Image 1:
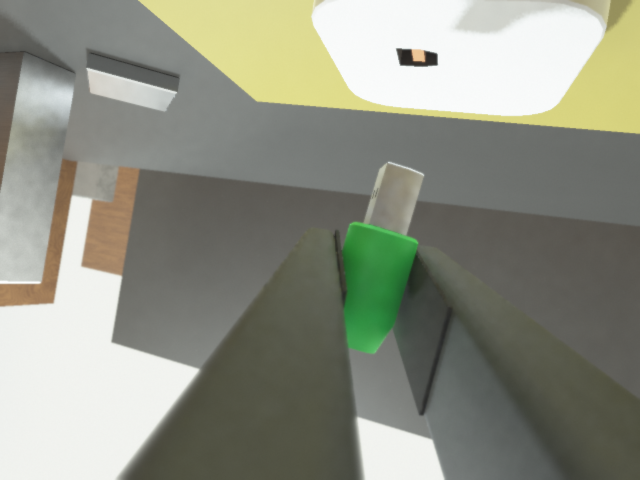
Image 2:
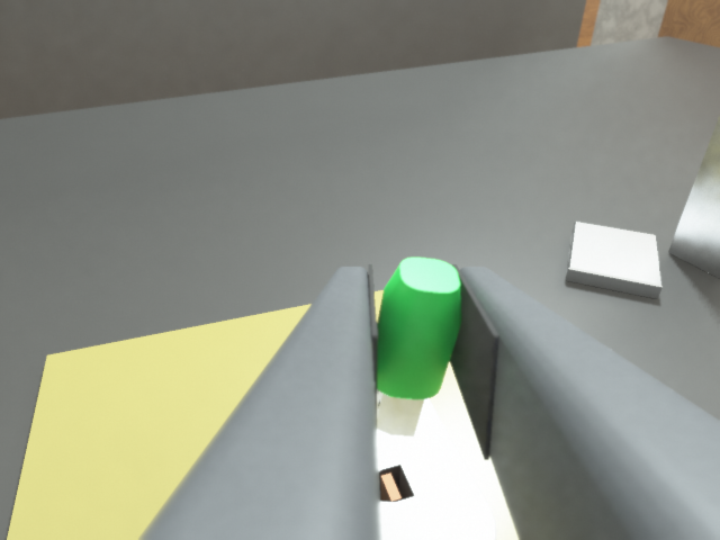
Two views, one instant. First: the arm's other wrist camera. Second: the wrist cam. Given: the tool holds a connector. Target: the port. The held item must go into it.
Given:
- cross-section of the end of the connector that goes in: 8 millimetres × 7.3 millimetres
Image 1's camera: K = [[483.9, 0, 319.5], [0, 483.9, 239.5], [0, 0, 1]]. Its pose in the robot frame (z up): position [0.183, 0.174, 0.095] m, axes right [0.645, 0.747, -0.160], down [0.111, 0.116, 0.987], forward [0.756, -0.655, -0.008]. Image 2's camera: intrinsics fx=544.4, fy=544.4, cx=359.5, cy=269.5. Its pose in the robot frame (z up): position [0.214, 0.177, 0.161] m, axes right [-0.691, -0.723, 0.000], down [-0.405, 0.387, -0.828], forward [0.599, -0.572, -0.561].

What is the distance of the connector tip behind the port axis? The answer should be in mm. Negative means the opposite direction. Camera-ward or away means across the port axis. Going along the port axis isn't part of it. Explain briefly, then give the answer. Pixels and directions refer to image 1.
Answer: Image 1: tip at (402, 170), port at (417, 58)
Image 2: tip at (393, 419), port at (391, 484)
Let g be the gap along the axis, d the offset away from image 1's camera, and s the offset to the right in image 1
s ≈ 0.5 mm
In image 1 it looks 19.8 mm out along the axis: 0.93 g + 0.38 d = 19.8
In image 2 it looks 11.6 mm out along the axis: 0.57 g + 0.79 d - 0.23 s = 11.6
Solving: g = 21.6 mm, d = -0.8 mm
Answer: -0.8

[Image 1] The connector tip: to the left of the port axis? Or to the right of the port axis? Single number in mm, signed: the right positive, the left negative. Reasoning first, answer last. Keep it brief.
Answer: Tip at (402, 170), port at (417, 58)
Gap along the axis ≈ 21.7 mm
Pushed straight in, it lands at (420, 57)
Its miss has a component of 2.5 px to the right
Scale that way ≈ 5.35 px/mm
Offset = 2.5 / 5.35 = 0.5 mm
Answer: 0.5

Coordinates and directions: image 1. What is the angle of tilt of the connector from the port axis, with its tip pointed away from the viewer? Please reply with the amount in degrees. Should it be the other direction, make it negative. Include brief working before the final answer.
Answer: If it were straight, the connector would be seen about 80° from end-on
It's seen about 78° from end-on
Its back end leans 80 - 78 = 2° toward the viewer, so its tip points away from the viewer
Answer: 2

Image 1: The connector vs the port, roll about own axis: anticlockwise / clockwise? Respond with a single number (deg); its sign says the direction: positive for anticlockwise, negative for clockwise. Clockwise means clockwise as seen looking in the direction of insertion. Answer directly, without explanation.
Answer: -18

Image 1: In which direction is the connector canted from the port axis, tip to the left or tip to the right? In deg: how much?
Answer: right, 7°

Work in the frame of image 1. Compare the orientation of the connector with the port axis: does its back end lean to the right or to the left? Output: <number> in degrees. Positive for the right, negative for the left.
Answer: -7
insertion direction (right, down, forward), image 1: [0.16, -0.99, 0.01]
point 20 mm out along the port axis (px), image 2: (394, 421)
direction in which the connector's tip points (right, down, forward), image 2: [-0.13, 0.82, 0.56]
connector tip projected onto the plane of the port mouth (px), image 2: (389, 487)
